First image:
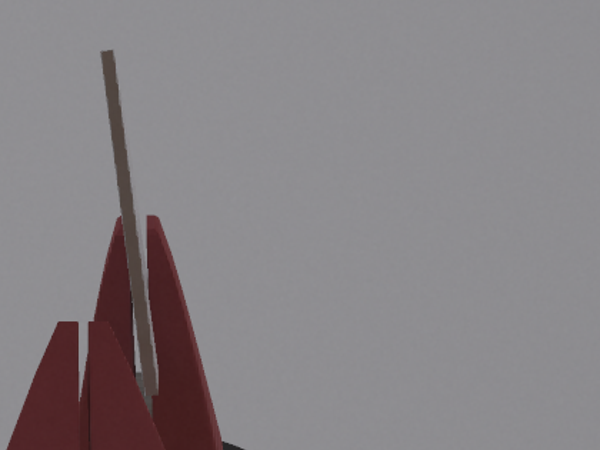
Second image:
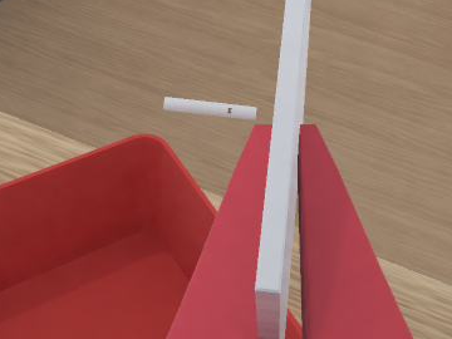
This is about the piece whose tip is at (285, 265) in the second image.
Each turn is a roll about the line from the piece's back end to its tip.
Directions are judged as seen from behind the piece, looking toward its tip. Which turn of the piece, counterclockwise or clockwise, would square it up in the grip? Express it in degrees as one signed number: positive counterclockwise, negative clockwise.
6

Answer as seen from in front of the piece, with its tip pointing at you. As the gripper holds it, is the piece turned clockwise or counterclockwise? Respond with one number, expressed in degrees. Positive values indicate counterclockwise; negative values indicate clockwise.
6
